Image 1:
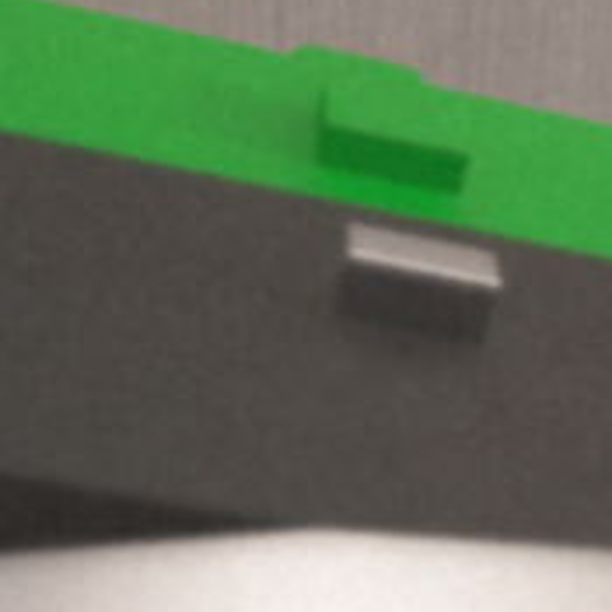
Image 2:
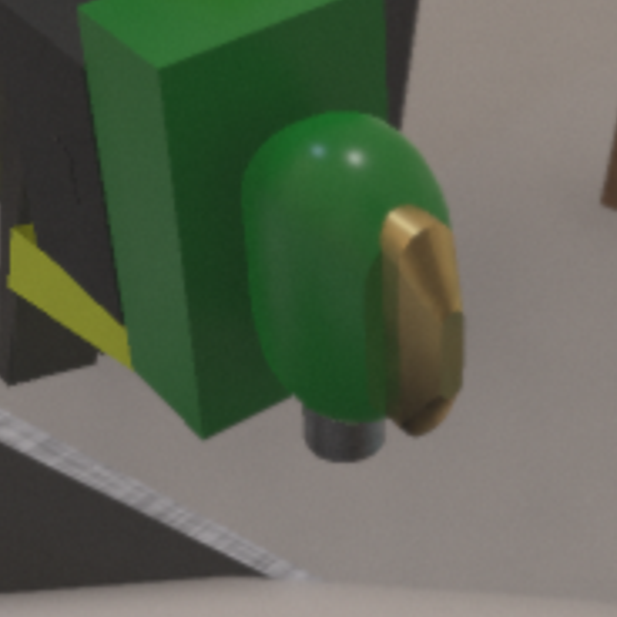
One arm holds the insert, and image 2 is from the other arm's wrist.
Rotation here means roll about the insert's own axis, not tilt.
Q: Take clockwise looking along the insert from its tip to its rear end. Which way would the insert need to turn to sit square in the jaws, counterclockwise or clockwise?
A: clockwise

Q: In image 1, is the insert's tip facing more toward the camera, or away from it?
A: away
